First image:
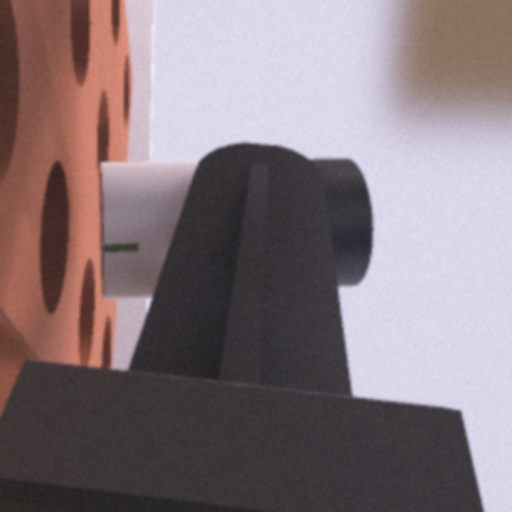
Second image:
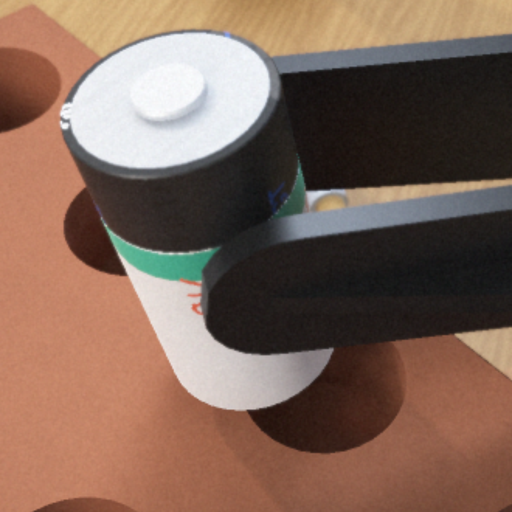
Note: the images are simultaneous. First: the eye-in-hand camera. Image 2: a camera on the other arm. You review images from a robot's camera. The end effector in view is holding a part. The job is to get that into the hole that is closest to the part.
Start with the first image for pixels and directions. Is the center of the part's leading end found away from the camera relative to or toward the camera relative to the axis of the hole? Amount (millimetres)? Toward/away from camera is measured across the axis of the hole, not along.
away, 11.4 mm
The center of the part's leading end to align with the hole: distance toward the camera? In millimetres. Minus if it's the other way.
+11.4
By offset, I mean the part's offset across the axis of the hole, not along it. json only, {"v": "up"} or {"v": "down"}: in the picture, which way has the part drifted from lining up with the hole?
{"v": "up"}
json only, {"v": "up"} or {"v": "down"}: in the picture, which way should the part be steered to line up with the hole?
{"v": "down"}
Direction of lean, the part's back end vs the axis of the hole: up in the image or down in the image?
up
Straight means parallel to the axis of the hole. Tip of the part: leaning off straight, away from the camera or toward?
Toward
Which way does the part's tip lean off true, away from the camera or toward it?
Toward
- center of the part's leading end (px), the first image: [100, 231]
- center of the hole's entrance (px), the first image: [55, 236]
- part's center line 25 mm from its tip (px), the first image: [229, 226]
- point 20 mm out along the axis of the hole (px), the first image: [171, 238]
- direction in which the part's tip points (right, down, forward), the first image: [-0.98, 0.02, -0.18]
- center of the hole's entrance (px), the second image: [324, 379]
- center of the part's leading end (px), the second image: [254, 338]
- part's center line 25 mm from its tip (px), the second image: [218, 234]
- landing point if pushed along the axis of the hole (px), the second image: [256, 361]
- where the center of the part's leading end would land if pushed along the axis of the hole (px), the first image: [67, 230]
